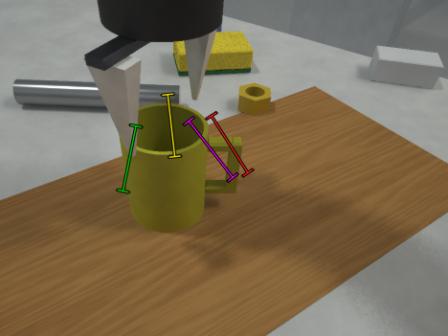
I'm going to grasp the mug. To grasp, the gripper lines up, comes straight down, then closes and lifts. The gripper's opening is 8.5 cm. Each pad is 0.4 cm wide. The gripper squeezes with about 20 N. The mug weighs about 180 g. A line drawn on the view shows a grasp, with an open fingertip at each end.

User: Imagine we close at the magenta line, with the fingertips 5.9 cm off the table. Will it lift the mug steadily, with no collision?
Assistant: Yes
